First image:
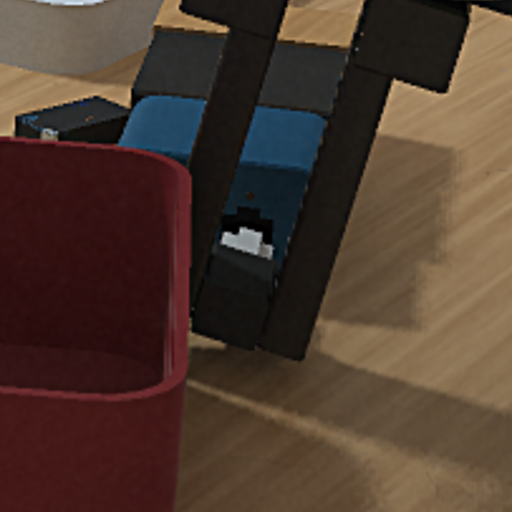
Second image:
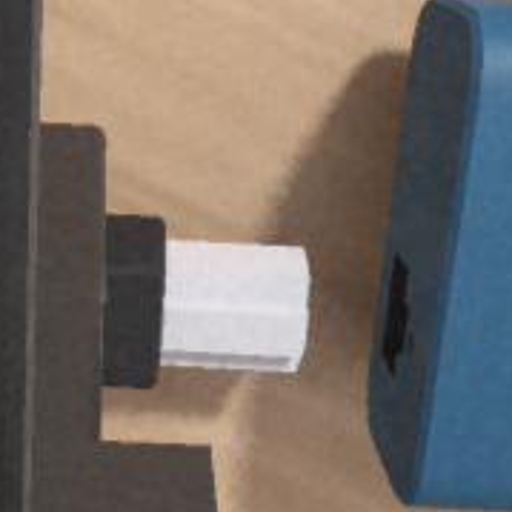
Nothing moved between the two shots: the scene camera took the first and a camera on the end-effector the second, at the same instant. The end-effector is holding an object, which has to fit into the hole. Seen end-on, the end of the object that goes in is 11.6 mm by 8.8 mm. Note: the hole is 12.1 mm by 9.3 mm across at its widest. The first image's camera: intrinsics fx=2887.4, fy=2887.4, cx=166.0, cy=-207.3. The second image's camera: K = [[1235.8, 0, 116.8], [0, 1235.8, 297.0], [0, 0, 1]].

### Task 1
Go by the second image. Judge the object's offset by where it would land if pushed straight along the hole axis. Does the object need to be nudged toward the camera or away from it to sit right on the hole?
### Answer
Toward it

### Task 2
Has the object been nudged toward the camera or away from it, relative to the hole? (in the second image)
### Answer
Away from it
